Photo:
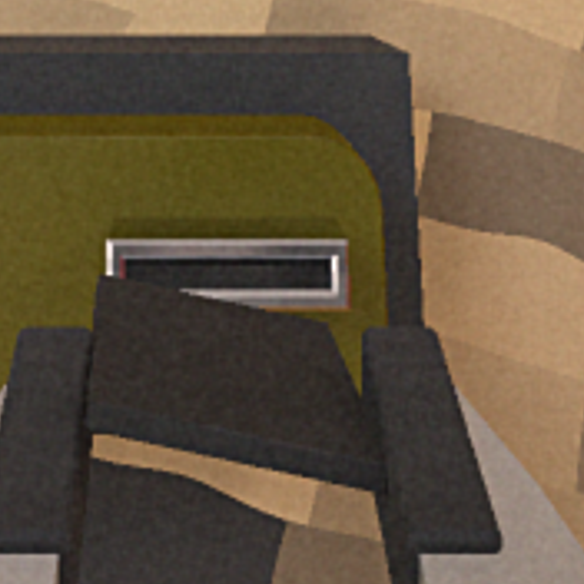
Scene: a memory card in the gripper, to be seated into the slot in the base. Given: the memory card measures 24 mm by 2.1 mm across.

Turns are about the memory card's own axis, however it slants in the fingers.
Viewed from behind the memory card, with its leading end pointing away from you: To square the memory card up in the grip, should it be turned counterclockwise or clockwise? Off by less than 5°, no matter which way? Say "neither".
Counterclockwise
